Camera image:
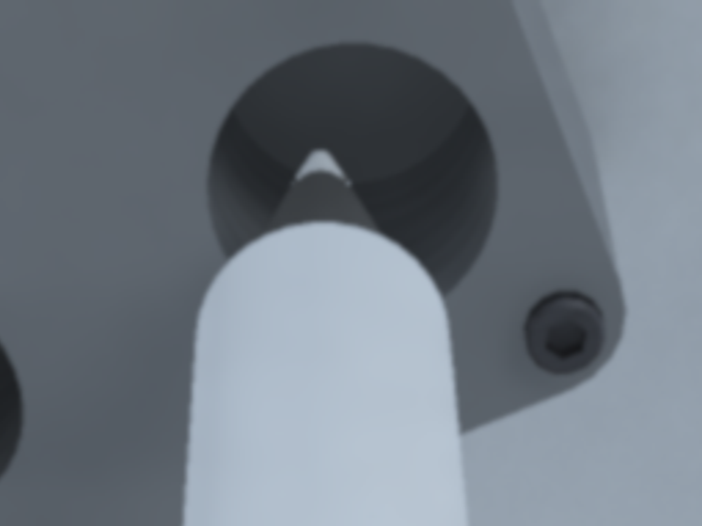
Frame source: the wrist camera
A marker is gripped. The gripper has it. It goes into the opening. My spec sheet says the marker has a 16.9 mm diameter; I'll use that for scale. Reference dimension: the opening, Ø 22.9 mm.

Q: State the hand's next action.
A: Shift the marker 2 mm to the right and 4 mm further from the camera. Then slide it straight in.
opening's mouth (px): (352, 192)
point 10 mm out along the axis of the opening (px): (353, 250)
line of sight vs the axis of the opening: 24°
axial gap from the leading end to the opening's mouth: 3 mm
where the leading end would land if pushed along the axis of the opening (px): (320, 143)
